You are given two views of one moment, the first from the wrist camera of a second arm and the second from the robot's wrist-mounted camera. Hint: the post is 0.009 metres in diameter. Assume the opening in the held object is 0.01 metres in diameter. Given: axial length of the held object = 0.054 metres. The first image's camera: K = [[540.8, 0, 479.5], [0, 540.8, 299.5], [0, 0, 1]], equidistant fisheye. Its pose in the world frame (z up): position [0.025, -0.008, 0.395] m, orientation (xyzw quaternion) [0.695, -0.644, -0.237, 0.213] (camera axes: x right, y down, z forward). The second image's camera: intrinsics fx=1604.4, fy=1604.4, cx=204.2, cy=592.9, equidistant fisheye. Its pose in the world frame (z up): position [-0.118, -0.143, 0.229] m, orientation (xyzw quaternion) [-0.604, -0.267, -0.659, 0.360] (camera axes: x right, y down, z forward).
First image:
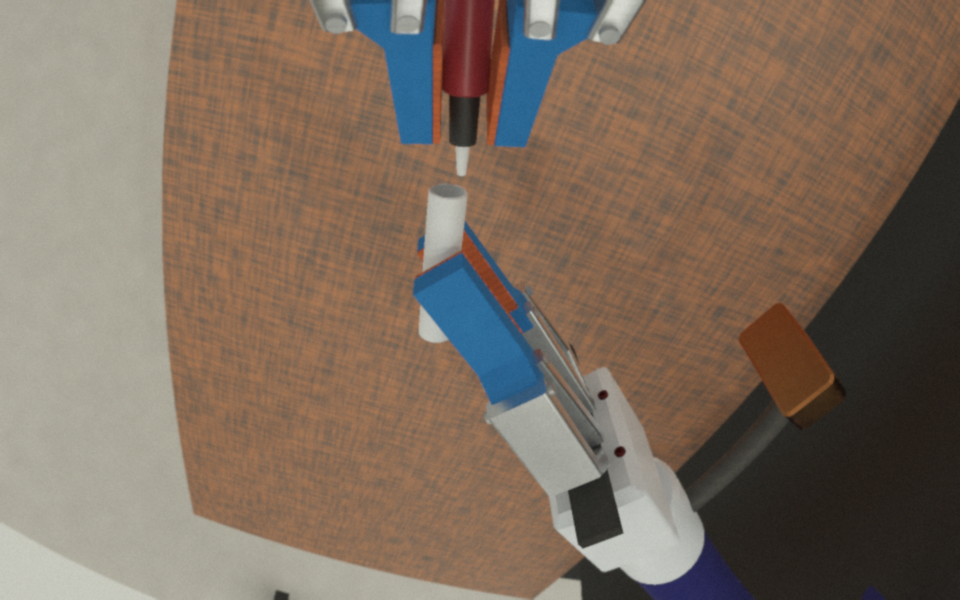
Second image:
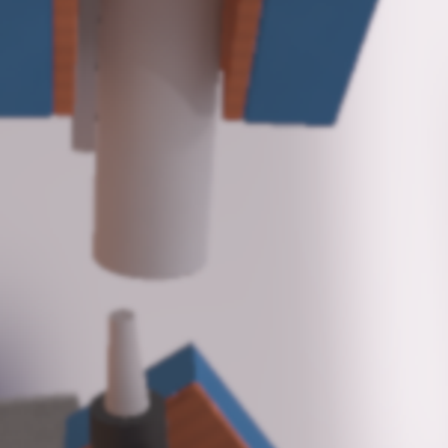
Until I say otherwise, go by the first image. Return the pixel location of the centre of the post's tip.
(461,173)

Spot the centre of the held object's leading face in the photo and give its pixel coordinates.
(448,190)

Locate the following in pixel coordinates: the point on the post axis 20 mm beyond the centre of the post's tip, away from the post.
(459,229)

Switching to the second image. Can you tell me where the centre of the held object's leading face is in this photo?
(150,259)

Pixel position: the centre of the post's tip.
(121,315)

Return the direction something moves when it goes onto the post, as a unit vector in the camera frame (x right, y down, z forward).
[0.02, 0.79, 0.61]

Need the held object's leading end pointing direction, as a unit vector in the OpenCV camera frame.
[-0.05, 0.83, 0.55]

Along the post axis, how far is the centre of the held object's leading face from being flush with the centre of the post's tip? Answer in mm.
4.3 mm

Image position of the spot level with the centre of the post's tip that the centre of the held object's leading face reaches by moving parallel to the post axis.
(152,296)

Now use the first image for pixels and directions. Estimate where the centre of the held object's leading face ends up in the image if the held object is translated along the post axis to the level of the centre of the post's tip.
(448,178)

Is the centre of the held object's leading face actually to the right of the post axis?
No

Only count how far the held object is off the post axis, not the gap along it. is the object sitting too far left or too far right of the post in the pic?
too far left

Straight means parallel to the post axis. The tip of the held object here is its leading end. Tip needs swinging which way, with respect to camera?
Toward the camera.

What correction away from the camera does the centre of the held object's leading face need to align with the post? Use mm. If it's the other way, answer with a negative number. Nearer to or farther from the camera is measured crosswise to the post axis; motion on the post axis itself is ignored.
3.2

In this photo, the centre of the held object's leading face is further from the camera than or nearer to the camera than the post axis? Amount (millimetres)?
Nearer, 3.2 mm

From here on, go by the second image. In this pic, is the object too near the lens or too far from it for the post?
Too far

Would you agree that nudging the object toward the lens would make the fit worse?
No
